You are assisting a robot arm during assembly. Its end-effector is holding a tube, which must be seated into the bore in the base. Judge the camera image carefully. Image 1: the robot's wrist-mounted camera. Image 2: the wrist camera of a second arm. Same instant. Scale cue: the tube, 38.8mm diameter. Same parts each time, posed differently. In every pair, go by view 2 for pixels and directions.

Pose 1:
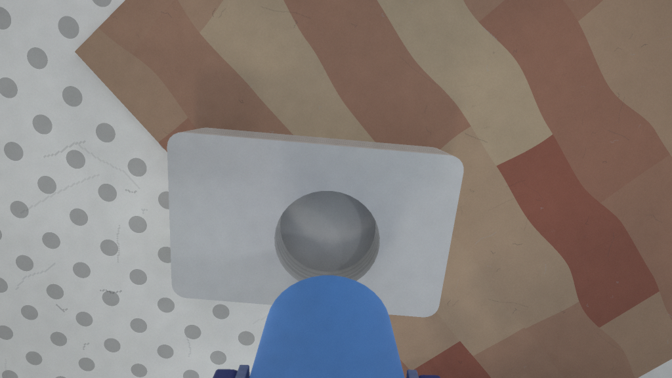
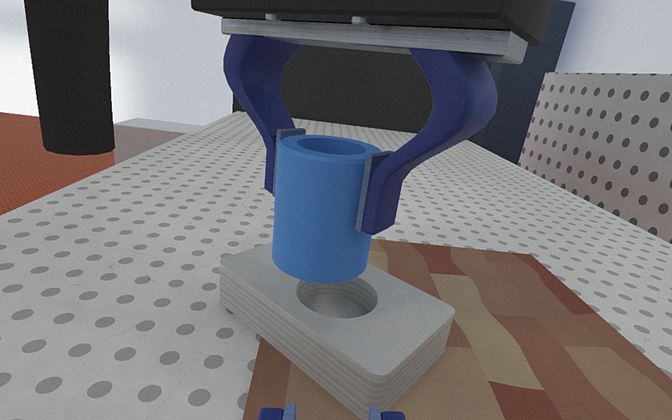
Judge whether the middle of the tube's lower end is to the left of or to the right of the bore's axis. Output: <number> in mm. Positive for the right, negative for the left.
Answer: -9.6
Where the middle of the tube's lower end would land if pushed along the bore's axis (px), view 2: (313,309)
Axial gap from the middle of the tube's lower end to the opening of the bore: 26.1 mm

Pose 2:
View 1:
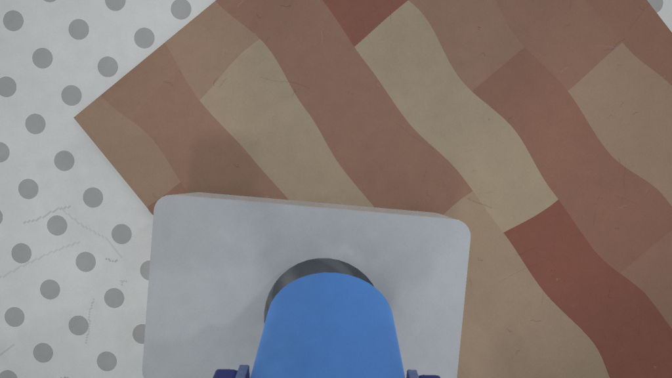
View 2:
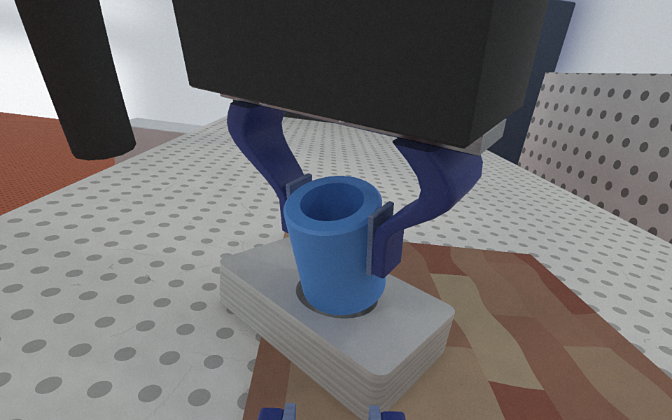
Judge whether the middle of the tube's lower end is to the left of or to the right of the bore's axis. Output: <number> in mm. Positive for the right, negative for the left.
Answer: 2.3
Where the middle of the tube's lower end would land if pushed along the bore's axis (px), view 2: (341,293)
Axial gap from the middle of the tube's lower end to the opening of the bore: 7.2 mm
